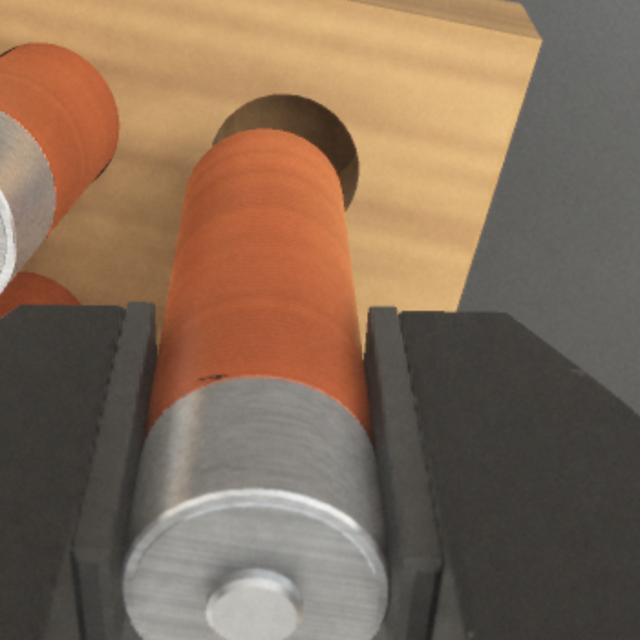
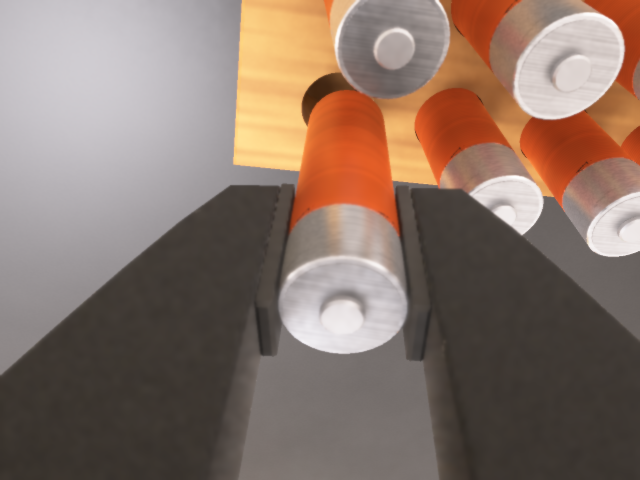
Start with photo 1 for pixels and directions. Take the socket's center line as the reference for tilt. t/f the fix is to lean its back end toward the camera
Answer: true

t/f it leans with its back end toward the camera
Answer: false

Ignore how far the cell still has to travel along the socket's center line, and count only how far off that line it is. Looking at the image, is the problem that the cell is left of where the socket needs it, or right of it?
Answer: It's left of it.

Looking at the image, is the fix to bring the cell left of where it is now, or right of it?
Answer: The fix is to bring it right.

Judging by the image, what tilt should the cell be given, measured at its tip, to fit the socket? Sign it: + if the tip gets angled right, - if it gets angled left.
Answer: 7°

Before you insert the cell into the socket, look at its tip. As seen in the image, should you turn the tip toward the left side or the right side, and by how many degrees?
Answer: The right side, 7 degrees

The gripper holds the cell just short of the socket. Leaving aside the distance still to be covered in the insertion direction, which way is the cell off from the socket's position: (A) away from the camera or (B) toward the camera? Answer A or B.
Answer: A
